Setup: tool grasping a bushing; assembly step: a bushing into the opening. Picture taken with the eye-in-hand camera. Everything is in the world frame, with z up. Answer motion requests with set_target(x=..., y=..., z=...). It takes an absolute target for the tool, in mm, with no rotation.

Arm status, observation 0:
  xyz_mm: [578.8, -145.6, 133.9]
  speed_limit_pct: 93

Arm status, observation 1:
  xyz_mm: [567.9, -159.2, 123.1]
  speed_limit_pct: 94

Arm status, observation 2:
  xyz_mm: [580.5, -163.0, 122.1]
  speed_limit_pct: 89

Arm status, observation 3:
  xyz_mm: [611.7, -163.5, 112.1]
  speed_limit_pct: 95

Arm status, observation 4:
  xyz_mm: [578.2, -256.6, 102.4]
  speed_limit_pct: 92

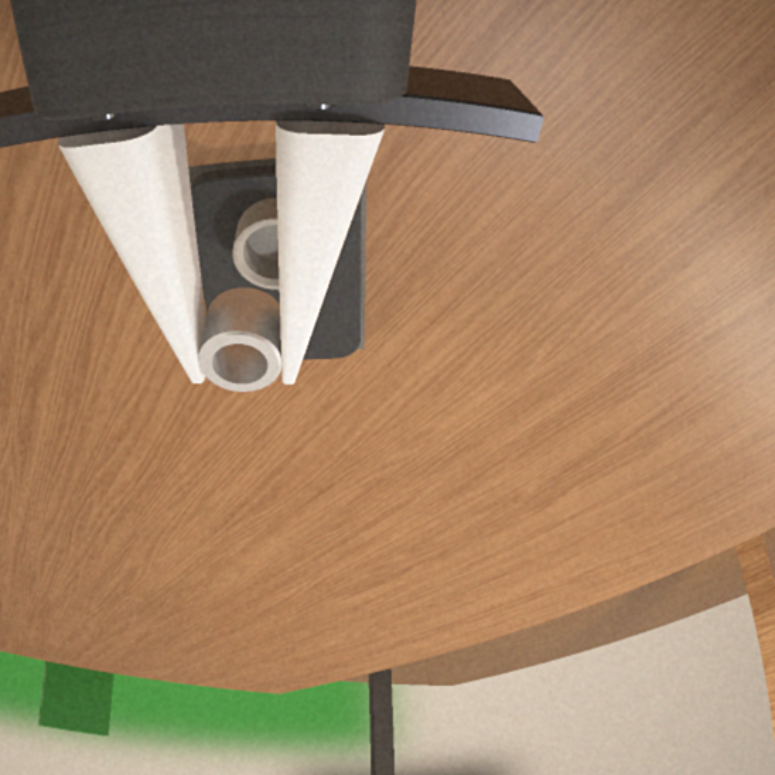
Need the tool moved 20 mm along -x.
set_target(x=558.2, y=-256.6, z=102.4)
